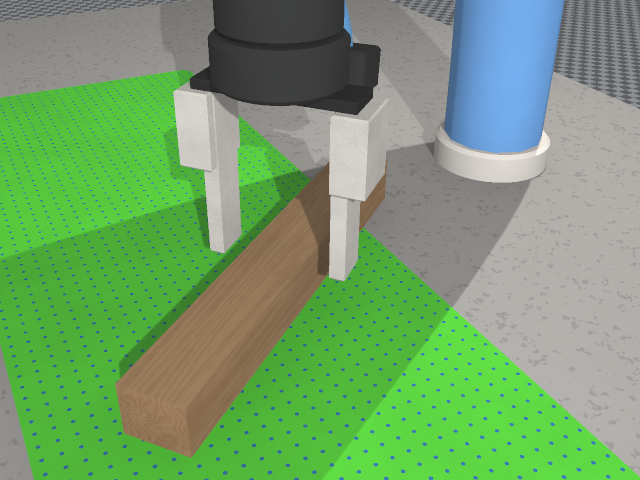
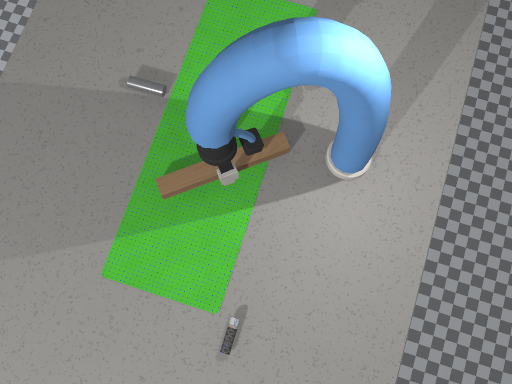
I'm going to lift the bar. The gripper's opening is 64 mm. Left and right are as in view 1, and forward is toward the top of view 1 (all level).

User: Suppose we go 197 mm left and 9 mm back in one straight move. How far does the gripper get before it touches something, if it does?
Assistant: About 18 mm
